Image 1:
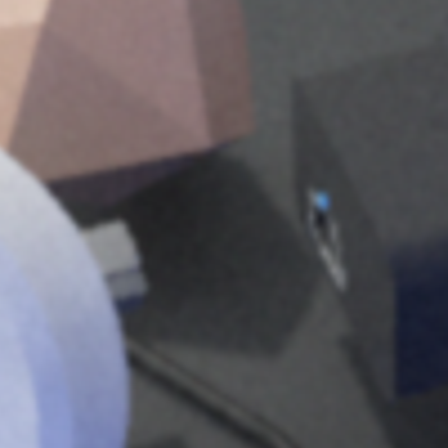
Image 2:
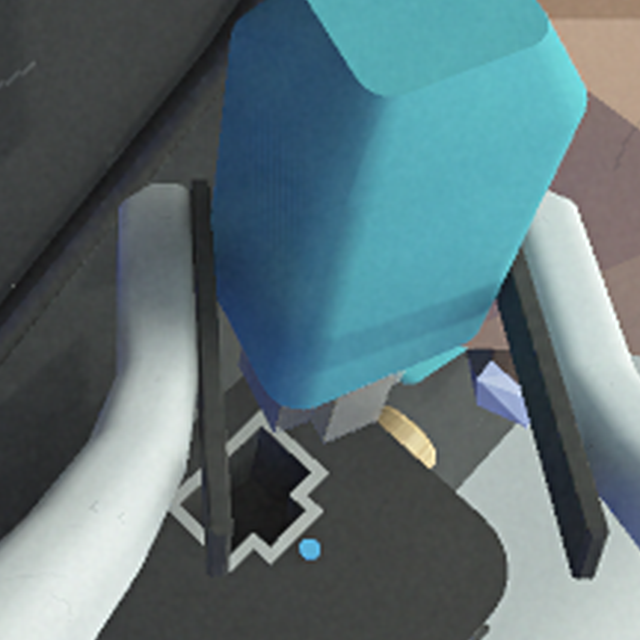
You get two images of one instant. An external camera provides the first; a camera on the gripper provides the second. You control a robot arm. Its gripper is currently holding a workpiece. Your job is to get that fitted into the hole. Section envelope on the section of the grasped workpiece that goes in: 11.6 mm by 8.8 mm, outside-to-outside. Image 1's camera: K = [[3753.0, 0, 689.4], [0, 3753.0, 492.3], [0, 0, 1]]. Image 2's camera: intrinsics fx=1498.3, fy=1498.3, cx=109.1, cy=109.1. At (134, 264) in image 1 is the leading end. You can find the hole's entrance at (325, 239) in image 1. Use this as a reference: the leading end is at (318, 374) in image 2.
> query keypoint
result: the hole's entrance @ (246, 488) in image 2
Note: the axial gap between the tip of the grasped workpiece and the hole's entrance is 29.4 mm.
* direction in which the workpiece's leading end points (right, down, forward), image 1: [0.92, -0.27, 0.29]
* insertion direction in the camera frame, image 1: [0.92, -0.27, 0.29]
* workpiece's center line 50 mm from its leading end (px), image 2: (422, 10)
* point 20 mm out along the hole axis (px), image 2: (262, 412)
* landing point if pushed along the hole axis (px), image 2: (284, 493)
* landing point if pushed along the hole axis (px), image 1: (320, 214)
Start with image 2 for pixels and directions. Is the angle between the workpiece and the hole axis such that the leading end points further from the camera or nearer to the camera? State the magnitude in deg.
0.0°
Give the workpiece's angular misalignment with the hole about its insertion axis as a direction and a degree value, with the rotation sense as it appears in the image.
clockwise 20.5 deg
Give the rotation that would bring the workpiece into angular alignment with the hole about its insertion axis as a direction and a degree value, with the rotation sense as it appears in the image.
anticlockwise 20.5 deg
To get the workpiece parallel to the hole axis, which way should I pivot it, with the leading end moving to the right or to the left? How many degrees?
0.0°
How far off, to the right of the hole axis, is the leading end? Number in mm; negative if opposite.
+4
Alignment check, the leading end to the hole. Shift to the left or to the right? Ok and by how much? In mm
left, 4 mm
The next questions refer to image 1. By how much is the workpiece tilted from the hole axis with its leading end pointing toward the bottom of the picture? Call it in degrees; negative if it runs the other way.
0.0
